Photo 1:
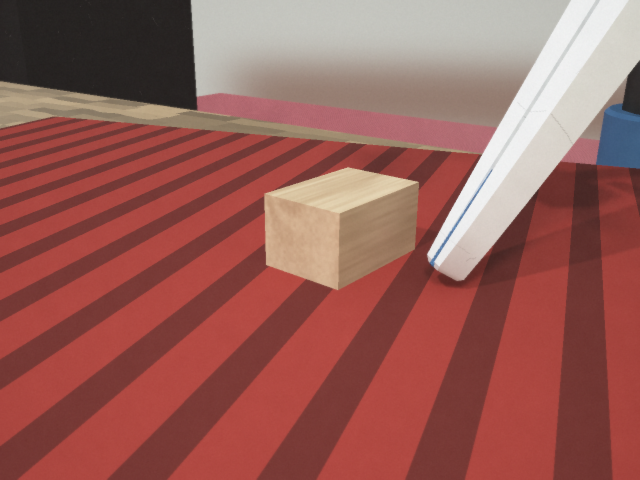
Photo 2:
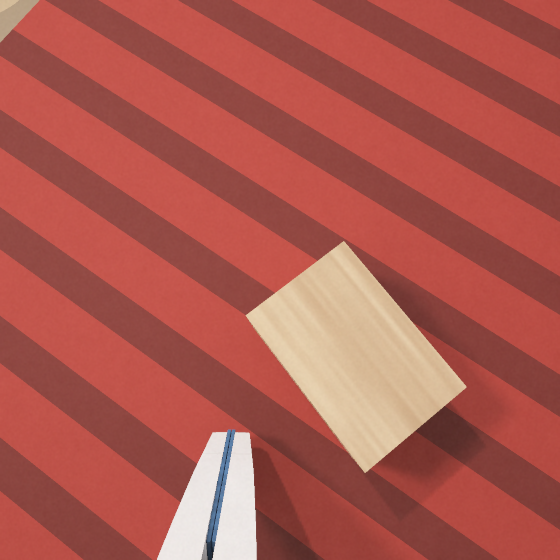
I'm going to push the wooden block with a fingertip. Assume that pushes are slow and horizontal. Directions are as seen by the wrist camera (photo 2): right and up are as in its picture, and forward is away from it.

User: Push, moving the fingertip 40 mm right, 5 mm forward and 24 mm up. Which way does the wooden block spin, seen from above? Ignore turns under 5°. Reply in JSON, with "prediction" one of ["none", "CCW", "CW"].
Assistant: {"prediction": "CCW"}
